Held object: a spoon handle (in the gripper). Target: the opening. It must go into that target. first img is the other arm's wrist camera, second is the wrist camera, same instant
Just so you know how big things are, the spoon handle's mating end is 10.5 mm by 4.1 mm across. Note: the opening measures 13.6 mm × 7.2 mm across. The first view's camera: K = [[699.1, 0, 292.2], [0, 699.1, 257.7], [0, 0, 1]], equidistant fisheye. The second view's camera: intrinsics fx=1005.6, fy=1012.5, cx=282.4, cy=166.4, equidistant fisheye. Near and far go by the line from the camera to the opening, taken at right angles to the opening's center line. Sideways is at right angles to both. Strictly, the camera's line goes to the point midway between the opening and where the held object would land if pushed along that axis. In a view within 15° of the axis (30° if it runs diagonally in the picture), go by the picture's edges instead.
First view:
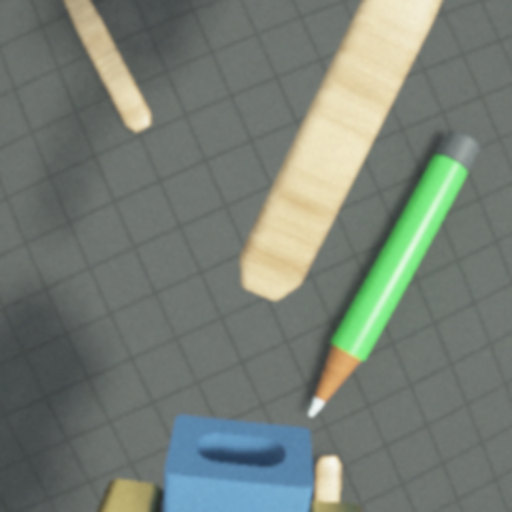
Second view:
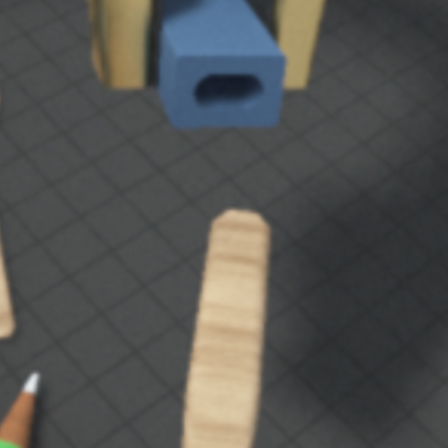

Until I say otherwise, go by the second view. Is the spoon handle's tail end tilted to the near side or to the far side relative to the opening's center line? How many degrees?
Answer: near side, 8°
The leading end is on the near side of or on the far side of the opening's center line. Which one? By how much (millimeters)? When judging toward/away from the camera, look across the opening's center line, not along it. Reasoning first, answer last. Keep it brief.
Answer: The second view: leading end at (242, 217), opening at (228, 91)
The first view: leading end at (260, 291), opening at (241, 449)
Let g be the gap along the axis, d the offset away from the second view's camera, and s the offset to the right in the second view
s ≈ -8.2 mm
In the second view it looks 20.8 mm out along the axis: 0.49 g + 0.87 d + 0.04 s = 20.8
In the first view it looks 24.9 mm out along the axis: 0.79 g + 0.52 d - 0.31 s = 24.9
Solving: g = 19.6 mm, d = 13.3 mm
Answer: far side, 13.3 mm
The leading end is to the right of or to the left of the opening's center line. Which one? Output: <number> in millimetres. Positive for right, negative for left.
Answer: -8.2
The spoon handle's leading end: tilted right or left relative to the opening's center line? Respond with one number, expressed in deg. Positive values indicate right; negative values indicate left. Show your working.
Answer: Leading end at (242, 217)
50 mm back along its center line: (221, 410)
If it were straight, that would be at (331, 404)
The difference has a component of 99.1 px left
At about 7.08 px/mm, that's 99.1 / 7.08 = 14.0 mm
Its tail end leans asin(14.0 / 50) = 16° that way, so its leading end points right
Answer: 16
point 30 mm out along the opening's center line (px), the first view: (262, 265)
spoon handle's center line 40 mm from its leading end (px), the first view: (374, 56)
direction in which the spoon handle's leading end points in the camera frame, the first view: [-0.42, 0.85, 0.30]
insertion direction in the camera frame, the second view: [-0.28, -0.49, 0.83]
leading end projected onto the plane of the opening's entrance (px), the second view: (218, 164)
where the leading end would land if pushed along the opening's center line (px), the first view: (247, 393)
